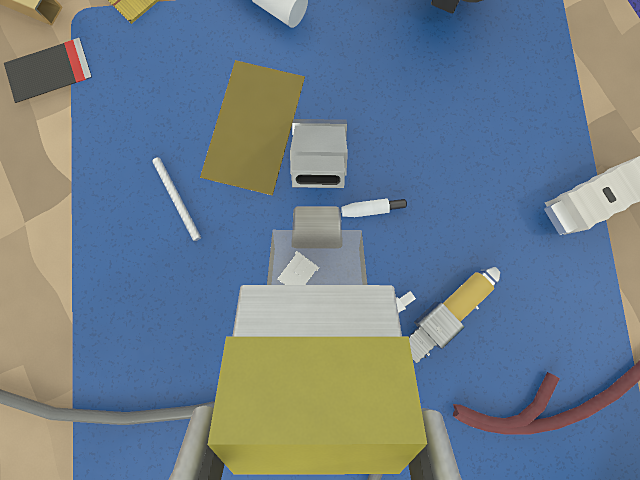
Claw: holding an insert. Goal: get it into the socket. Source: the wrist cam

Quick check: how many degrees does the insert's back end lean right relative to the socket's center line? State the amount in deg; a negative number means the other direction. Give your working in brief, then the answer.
Tip at (317, 209)
50 mm back along its center line: (317, 312)
If it were straight, that would be at (314, 290)
The difference has a component of 3.7 px right
At about 3.02 px/mm, that's 3.7 / 3.02 = 1.2 mm
Its back end leans asin(1.2 / 50) = 1° that way, so its tip points left
=> +1
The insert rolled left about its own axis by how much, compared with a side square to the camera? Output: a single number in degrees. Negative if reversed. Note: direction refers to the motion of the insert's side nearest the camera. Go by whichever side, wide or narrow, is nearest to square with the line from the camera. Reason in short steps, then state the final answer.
Across its tip, its midline runs from (295, 209) to (338, 209)
Square to the camera, that would run from (295, 209) to (338, 209)
So it's rolled about 0°
=> 0
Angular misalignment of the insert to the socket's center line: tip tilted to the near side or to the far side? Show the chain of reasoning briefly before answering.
If it were straight, the insert would be seen about 31° from end-on
It's seen about 44° from end-on
Its back end leans 44 - 31 = 13° to the far side, so its tip points to the near side
=> Near side
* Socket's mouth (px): (318, 179)
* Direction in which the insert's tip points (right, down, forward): [-0.01, -0.76, 0.65]
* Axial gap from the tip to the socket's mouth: 25.9 mm
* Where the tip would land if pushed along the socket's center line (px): (318, 181)
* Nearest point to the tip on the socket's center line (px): (317, 207)
